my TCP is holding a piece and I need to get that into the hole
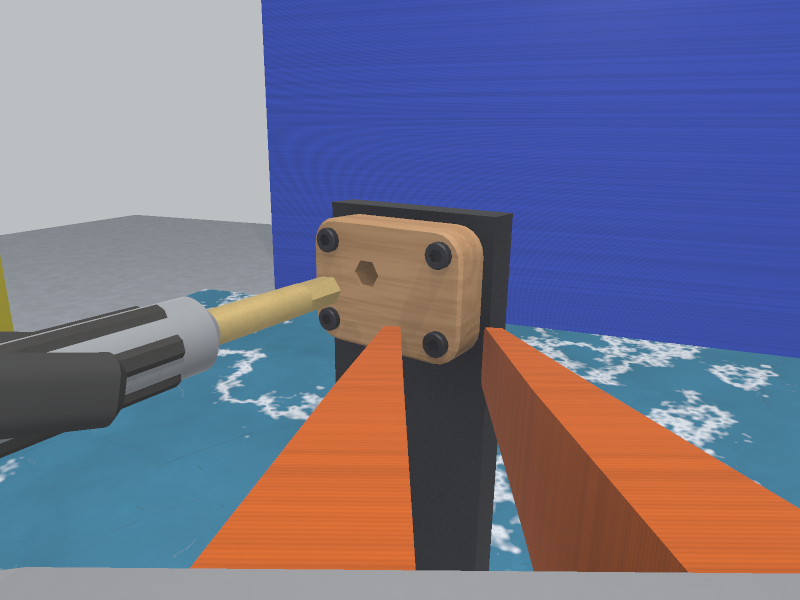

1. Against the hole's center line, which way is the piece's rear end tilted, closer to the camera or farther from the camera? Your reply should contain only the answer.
closer
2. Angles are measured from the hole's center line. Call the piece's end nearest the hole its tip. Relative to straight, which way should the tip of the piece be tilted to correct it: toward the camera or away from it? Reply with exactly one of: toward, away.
toward
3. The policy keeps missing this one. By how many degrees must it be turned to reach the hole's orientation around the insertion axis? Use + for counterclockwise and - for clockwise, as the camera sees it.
-4.4°
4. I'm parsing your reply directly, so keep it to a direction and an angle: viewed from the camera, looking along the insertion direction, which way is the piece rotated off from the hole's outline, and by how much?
counterclockwise 4.4°
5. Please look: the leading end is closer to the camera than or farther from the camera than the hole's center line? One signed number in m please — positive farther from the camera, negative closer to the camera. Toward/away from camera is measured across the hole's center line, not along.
0.002
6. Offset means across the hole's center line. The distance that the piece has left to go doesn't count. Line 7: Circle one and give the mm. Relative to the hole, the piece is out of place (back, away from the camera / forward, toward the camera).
Back, away from the camera, 2 mm
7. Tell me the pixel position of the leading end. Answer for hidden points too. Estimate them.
[330, 289]
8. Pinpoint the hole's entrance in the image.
[366, 273]
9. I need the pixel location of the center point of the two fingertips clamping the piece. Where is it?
[79, 375]
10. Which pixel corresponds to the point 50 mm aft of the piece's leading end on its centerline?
[125, 356]
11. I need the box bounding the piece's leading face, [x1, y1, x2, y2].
[320, 278, 339, 300]
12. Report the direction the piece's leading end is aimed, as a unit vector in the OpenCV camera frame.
[0.54, -0.22, 0.81]
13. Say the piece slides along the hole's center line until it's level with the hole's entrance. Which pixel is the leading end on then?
[362, 279]
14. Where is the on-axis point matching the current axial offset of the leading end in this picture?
[333, 283]
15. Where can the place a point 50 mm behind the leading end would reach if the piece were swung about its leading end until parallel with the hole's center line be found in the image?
[117, 353]
